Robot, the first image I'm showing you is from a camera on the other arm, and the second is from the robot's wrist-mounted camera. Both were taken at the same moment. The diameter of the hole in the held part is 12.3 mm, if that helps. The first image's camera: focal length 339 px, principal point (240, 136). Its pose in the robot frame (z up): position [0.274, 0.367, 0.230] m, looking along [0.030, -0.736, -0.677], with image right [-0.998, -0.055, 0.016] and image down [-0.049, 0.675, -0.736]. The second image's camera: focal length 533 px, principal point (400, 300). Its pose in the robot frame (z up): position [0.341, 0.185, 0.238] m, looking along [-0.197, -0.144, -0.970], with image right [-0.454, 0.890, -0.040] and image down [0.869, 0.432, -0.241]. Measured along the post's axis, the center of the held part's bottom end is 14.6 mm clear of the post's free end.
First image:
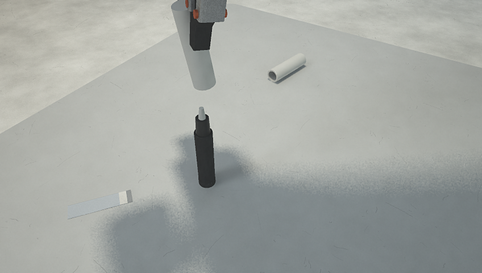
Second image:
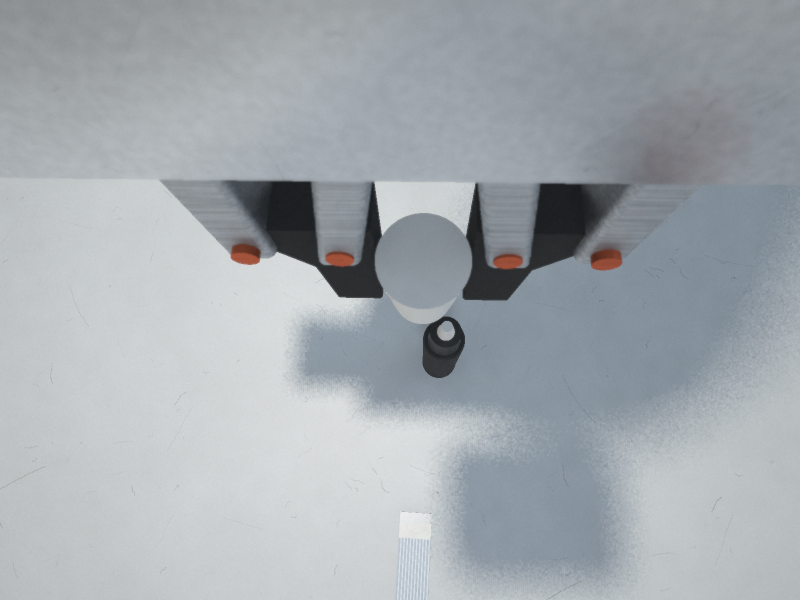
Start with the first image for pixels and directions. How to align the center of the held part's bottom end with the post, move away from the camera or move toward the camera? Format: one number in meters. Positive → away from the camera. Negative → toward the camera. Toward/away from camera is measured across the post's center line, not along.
-0.009

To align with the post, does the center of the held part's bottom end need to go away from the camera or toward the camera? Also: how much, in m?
Toward, 0.009 m

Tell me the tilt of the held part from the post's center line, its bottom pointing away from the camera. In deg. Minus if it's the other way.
2

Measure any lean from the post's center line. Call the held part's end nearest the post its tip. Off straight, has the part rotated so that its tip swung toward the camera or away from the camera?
Away from the camera

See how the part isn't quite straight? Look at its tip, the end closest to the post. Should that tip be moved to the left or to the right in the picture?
Left

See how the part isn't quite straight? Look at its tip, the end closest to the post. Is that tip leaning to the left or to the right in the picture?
Right

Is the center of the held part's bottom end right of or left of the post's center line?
Right

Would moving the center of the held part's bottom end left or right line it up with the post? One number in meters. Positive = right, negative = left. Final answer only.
-0.004
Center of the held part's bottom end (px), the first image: (204, 83)
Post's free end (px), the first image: (201, 108)
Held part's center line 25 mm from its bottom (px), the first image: (196, 52)
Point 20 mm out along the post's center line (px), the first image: (199, 84)
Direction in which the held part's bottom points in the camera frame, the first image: [0.13, 0.69, 0.71]
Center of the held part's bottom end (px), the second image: (422, 294)
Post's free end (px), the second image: (447, 326)
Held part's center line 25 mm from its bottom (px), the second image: (422, 283)
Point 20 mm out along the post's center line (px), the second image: (450, 311)
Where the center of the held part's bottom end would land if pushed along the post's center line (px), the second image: (422, 306)
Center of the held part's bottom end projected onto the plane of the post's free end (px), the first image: (205, 100)
